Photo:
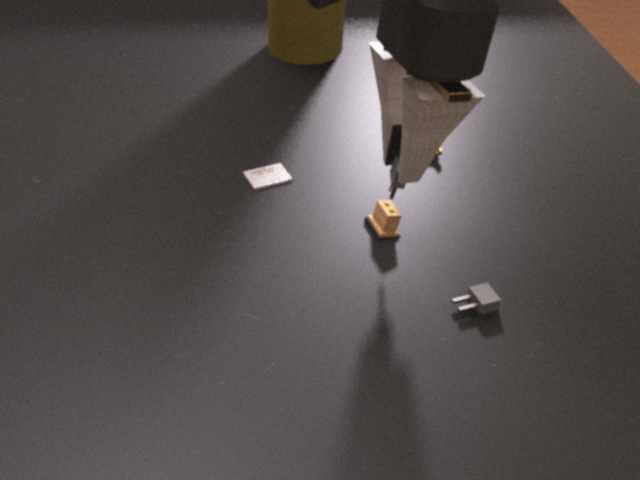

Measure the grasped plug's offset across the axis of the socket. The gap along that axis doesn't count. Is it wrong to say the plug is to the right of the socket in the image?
Yes
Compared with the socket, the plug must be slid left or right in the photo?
Right
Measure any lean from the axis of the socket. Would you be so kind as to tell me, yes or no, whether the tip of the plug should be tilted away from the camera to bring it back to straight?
No
